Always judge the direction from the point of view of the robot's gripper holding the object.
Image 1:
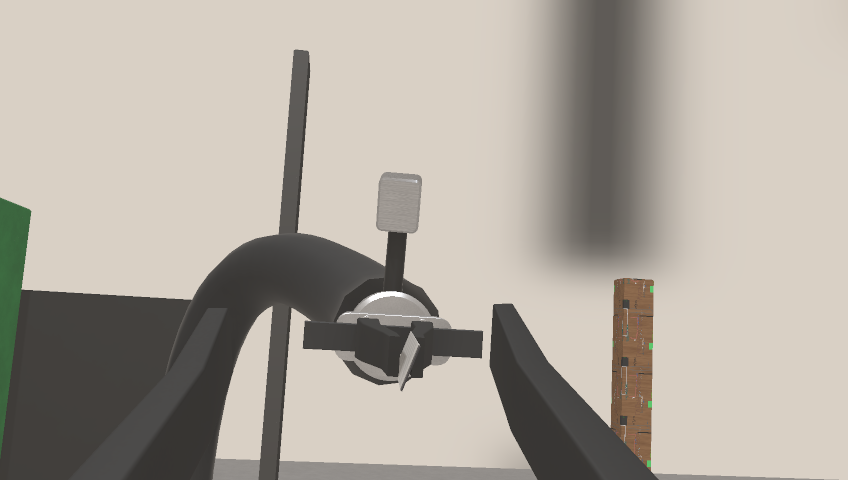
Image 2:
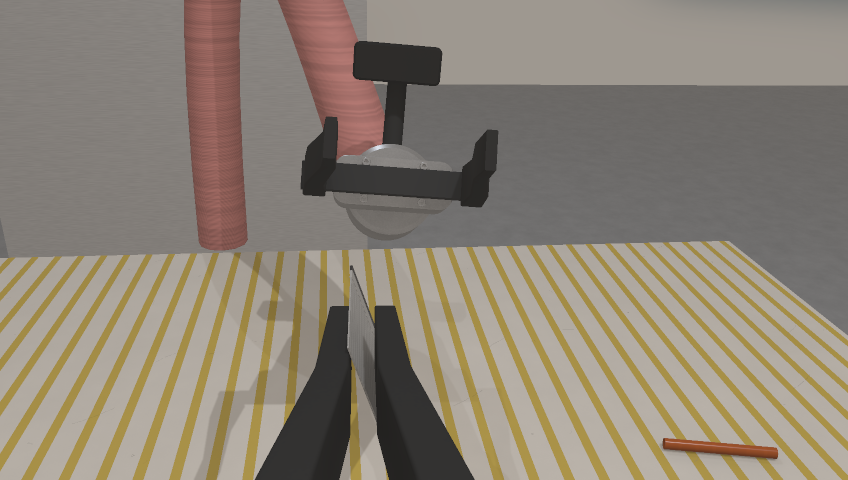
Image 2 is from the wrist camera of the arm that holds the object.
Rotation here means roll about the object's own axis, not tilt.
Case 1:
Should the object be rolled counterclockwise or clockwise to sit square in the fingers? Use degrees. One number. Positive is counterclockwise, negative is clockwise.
-19

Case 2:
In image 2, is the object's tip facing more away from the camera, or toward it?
away
